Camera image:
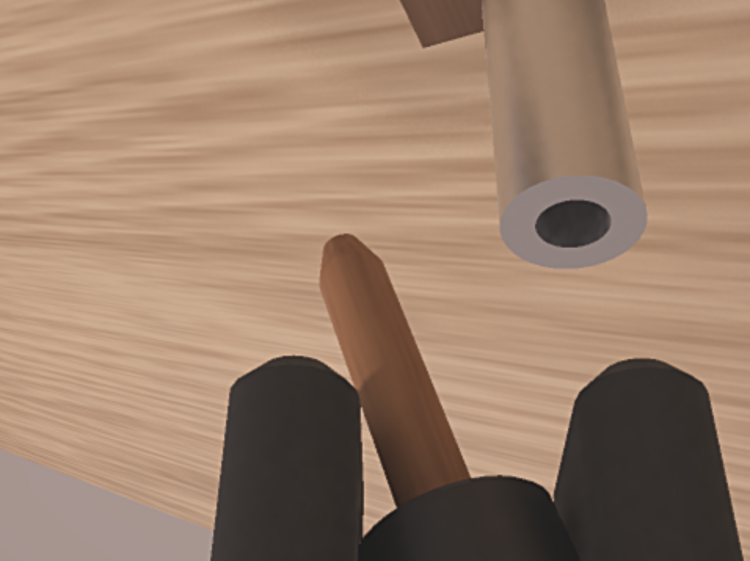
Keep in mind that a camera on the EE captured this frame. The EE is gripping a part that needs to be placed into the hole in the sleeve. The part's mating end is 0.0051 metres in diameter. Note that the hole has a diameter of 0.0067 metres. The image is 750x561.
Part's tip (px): [340, 246]
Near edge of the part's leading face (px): [338, 234]
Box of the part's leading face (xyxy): [322, 233, 358, 259]
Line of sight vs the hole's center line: 50.9°
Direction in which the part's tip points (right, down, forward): [-0.29, -0.66, 0.69]
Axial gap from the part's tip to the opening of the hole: 10.3 mm
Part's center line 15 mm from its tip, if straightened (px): [332, 422]
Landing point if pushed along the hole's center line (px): [345, 147]
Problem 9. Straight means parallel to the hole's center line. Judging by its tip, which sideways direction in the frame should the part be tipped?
Right
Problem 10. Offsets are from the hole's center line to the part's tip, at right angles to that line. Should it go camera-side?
No.
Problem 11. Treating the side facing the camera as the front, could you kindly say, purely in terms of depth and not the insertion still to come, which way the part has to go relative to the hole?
Toward the back
